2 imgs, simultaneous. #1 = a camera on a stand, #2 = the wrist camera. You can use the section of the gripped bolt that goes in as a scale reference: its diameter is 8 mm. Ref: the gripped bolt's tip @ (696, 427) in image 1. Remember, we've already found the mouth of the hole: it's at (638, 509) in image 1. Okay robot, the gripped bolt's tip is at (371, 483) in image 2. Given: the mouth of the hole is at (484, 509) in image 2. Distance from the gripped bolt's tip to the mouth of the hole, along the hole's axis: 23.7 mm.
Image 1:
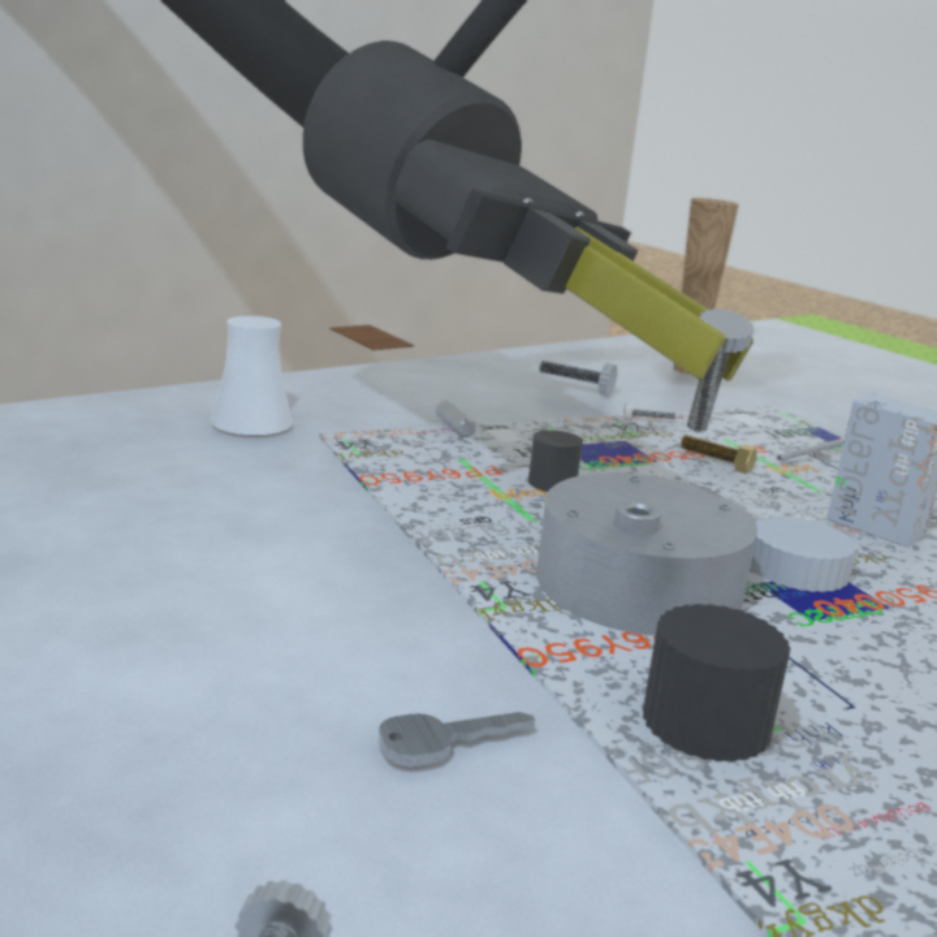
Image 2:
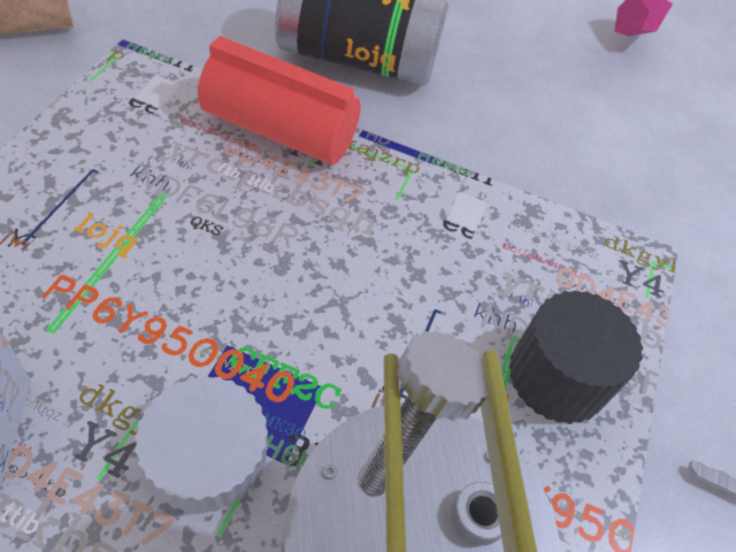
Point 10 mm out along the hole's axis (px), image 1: (642, 483)
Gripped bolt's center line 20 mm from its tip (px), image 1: (709, 383)
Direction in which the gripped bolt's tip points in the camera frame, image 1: [-0.09, 0.76, 0.64]
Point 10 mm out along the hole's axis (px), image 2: (494, 498)
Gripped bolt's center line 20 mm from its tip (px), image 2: (402, 436)
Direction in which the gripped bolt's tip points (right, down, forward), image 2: [-0.35, 0.72, 0.60]
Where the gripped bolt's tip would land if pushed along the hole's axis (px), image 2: (360, 512)
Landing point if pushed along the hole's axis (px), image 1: (686, 486)

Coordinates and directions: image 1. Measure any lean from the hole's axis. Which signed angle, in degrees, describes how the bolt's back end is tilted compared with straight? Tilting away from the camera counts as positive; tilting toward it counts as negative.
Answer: -19°

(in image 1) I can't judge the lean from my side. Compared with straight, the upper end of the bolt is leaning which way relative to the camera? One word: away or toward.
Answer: toward

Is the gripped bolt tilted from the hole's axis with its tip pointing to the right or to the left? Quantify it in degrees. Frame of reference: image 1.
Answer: Left, 4°

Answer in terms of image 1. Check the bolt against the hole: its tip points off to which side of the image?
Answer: Left

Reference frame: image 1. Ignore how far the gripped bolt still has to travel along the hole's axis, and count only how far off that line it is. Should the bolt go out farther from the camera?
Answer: No

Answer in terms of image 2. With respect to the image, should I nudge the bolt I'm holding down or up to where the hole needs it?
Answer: up
